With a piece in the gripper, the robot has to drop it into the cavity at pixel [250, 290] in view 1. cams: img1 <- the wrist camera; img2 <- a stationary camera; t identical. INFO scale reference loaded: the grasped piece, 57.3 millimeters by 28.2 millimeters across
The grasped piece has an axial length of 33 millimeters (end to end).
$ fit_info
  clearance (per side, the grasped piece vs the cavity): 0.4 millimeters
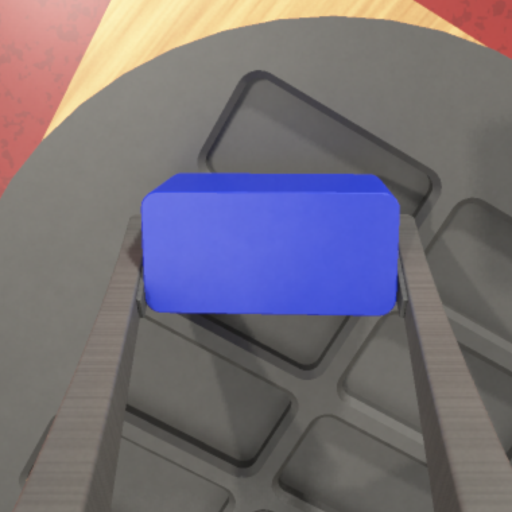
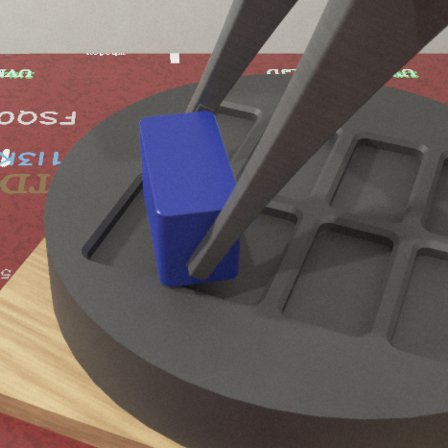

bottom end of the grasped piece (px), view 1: [274, 225]
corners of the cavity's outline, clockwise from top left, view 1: [183, 195], [365, 297], [312, 378], [134, 283]
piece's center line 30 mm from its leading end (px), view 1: [269, 251]
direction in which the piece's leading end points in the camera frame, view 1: [0.04, -0.21, 0.98]
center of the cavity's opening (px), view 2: [242, 244]
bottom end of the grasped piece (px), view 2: [188, 230]
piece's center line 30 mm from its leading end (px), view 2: [187, 165]
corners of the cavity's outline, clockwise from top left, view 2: [231, 193], [300, 211], [255, 304], [177, 281]
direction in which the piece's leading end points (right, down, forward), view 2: [0.04, 0.70, 0.71]
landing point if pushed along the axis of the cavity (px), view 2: [188, 237]
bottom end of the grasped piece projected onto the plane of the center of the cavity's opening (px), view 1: [274, 222]

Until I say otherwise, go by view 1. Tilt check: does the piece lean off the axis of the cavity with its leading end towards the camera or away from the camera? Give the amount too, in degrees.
away, 3.0°

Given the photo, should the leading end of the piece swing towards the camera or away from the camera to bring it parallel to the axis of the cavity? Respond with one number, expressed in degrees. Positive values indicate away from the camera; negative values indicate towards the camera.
-3.0

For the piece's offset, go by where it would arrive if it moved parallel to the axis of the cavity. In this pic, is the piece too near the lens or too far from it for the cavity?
Too near

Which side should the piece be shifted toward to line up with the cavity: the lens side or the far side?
the far side

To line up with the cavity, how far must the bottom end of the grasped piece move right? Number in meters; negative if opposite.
-0.0060

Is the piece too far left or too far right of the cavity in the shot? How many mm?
Right, 6.0 mm

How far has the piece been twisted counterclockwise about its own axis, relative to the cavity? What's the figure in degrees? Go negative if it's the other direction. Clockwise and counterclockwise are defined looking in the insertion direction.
30.2
